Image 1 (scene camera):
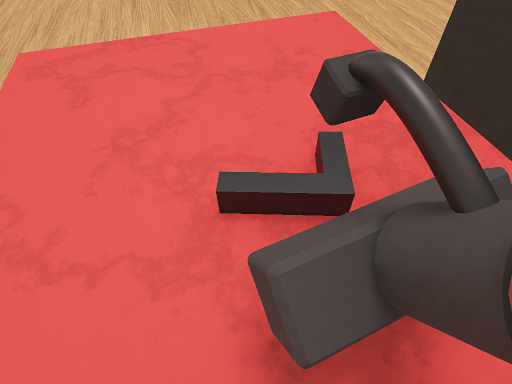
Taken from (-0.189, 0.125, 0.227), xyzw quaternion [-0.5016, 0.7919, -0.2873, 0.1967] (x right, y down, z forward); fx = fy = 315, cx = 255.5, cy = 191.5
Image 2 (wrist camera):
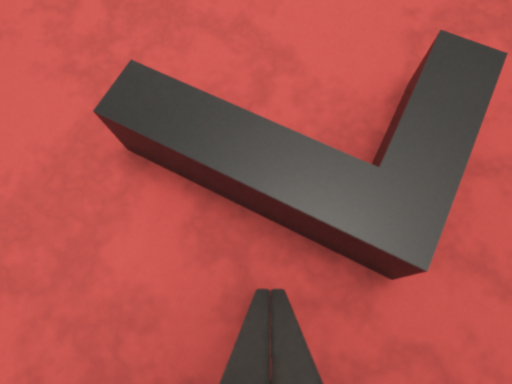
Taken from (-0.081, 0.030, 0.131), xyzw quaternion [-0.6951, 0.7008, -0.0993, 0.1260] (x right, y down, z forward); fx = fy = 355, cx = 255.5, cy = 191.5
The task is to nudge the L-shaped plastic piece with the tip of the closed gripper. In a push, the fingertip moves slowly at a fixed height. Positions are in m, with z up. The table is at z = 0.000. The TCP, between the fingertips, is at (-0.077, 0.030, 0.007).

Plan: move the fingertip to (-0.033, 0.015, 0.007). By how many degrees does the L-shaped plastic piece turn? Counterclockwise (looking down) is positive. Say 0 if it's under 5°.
0

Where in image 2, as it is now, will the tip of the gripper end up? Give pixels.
(308, 173)

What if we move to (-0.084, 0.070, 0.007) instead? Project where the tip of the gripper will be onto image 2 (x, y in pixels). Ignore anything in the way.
(150, 320)
